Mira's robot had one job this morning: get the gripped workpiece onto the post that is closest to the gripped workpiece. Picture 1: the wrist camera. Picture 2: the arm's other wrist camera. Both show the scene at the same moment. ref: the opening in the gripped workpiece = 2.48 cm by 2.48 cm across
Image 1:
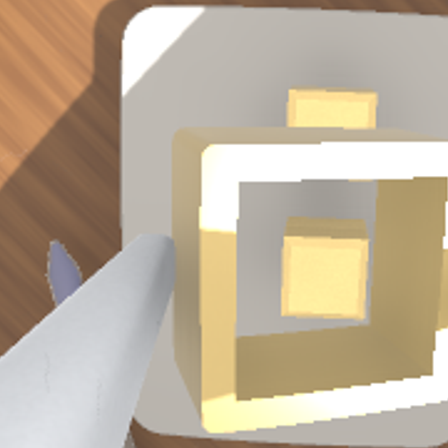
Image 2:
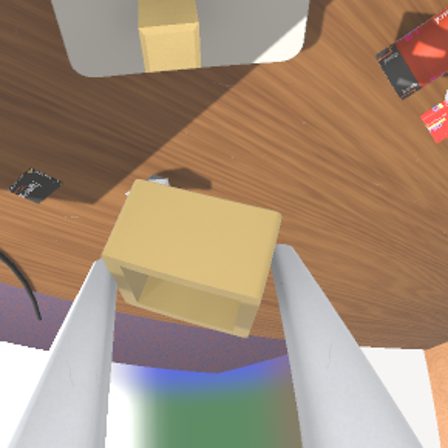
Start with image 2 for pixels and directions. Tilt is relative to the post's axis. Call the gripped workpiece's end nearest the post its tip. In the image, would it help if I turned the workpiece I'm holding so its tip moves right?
No
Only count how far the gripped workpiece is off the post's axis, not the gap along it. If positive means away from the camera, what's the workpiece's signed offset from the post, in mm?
-6 mm
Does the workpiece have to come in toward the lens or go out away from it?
out
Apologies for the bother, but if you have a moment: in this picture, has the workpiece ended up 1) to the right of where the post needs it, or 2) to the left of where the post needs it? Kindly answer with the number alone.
1
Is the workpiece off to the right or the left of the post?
It's off to the right.
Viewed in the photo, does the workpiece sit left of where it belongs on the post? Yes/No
No
